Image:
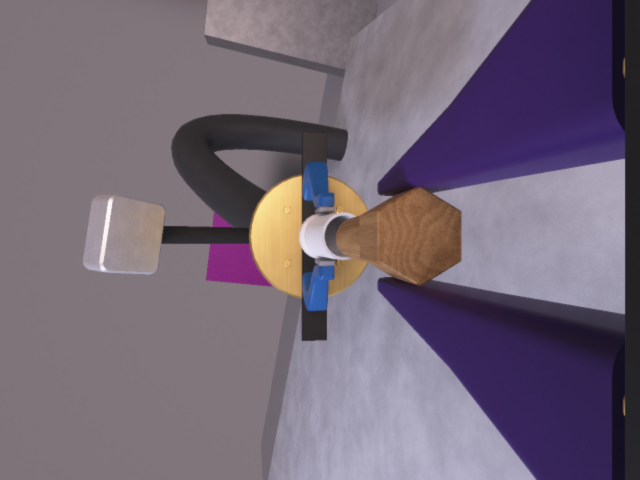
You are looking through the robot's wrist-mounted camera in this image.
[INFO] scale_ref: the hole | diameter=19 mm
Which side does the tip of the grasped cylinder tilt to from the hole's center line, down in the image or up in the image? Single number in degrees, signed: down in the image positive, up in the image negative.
+1
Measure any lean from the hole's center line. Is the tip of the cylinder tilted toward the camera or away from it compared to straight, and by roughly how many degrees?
Away from the camera, 11°
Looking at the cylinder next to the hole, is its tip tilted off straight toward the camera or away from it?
Its tip is tilted off away from the camera.
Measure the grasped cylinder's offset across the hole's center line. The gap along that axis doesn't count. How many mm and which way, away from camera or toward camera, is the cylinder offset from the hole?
2 mm away from the camera.
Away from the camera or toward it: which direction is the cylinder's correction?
Toward the camera.
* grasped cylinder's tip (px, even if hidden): (355, 238)
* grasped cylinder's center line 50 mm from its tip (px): (389, 237)
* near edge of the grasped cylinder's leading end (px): (339, 238)
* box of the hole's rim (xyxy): [324, 215, 363, 257]
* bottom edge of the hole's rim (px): (344, 257)
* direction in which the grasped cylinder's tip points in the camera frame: [-0.12, 0.01, 0.99]
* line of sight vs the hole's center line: 21°
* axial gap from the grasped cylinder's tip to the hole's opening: 7 mm
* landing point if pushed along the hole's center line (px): (348, 238)
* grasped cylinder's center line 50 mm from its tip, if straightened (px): (419, 238)
